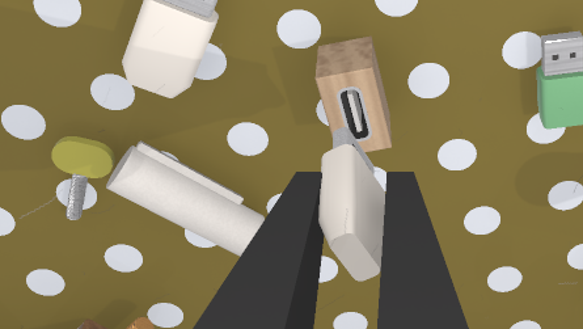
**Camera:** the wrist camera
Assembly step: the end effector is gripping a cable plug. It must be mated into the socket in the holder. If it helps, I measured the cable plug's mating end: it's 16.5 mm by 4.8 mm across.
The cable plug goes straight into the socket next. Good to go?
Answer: Not yet. Turn the cable plug 16° clockwise, as seen from its tail end. Then push it straight in.
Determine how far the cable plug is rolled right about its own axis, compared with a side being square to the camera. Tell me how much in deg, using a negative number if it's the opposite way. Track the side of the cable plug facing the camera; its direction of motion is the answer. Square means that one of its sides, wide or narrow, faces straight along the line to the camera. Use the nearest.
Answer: -28
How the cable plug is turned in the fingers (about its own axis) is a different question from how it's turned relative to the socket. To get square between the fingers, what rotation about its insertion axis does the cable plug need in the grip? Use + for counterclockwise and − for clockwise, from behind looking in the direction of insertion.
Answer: -27°
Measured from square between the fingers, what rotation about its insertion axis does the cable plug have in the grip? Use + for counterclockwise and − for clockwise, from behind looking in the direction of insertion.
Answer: 27°
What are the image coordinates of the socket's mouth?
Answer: [354, 114]
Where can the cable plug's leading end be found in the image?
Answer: [353, 150]
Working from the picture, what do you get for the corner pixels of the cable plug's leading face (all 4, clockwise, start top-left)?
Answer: [330, 132], [346, 124], [375, 168], [360, 175]
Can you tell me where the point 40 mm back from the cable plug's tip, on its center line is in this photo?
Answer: [354, 256]
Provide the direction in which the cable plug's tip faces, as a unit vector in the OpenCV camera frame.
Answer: [-0.07, -0.49, 0.87]
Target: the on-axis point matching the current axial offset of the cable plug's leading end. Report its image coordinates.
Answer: [354, 150]
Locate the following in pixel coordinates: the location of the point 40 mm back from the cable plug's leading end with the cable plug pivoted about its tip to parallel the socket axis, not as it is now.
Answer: [353, 256]
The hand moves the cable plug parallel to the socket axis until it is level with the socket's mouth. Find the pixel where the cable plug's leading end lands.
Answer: [353, 115]
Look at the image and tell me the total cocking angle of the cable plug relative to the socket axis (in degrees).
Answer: 1°
